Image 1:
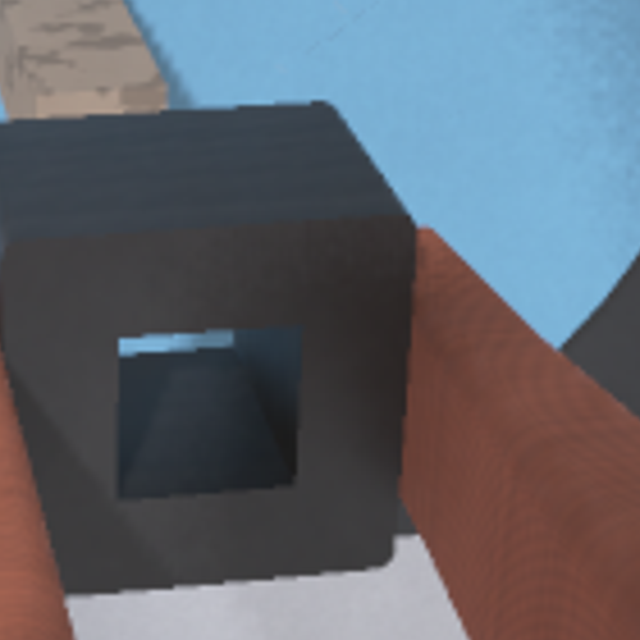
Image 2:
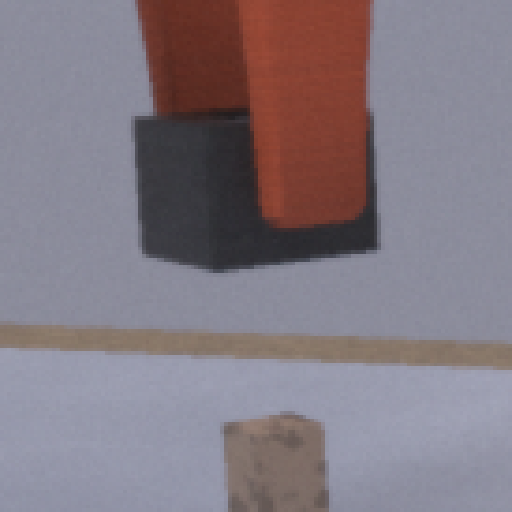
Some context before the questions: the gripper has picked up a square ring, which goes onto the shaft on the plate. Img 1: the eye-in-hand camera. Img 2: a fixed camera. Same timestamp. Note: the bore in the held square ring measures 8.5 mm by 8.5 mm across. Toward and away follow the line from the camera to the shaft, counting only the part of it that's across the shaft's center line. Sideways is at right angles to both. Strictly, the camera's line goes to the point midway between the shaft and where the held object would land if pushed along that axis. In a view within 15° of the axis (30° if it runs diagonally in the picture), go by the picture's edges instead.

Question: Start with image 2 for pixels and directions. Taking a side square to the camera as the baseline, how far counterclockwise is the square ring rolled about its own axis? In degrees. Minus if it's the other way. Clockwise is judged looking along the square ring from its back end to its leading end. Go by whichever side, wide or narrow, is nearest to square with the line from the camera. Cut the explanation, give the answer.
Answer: +25
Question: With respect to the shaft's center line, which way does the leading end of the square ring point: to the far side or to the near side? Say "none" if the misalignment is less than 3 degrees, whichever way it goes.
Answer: none
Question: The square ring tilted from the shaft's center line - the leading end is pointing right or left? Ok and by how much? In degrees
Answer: 0 degrees
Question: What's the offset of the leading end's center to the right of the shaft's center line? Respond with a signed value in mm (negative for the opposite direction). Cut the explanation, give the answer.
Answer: -0.2
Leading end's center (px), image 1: [155, 278]
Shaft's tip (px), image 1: [102, 152]
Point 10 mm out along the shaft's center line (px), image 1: [129, 220]
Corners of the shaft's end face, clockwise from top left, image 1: [35, 95], [167, 87], [166, 208], [38, 217]
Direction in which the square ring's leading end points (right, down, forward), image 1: [-0.07, -0.37, 0.93]
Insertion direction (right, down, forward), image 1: [-0.07, -0.37, 0.93]
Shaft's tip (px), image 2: [273, 423]
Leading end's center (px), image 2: [260, 253]
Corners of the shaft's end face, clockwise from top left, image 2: [222, 423], [290, 412], [323, 423], [255, 435]
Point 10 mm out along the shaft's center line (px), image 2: [266, 329]
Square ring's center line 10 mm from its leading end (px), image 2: [254, 157]
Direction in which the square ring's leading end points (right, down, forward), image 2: [0.04, 0.99, 0.12]
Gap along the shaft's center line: 18.0 mm
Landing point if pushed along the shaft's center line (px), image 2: [271, 423]
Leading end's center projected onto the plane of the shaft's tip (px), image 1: [102, 149]
